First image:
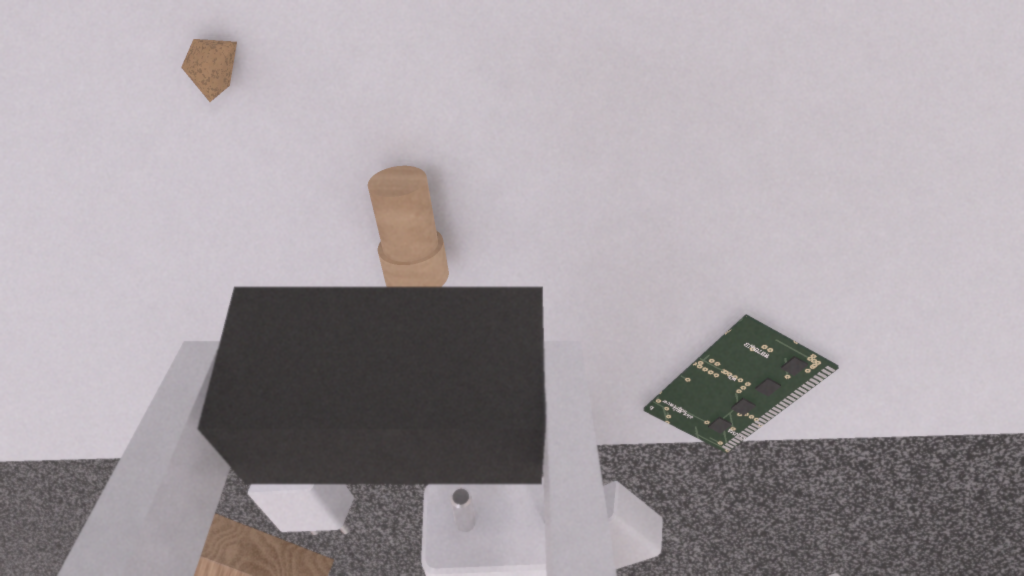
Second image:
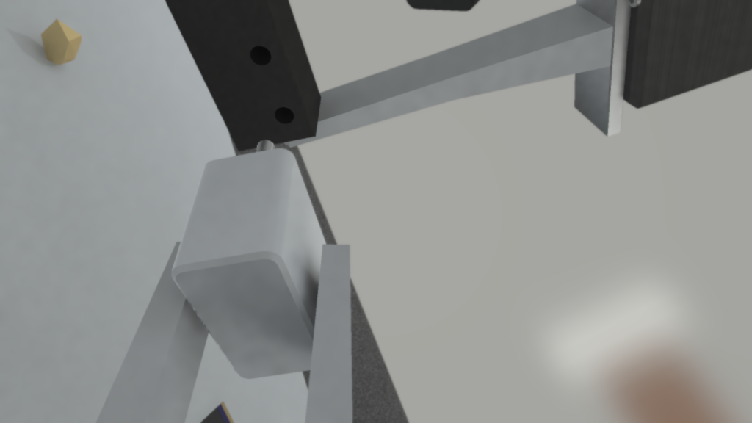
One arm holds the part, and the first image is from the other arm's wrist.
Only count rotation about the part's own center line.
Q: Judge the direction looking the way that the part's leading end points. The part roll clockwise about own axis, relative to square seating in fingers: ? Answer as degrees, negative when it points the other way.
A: -12

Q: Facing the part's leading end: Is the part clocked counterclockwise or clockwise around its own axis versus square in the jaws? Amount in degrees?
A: clockwise, 12 deg
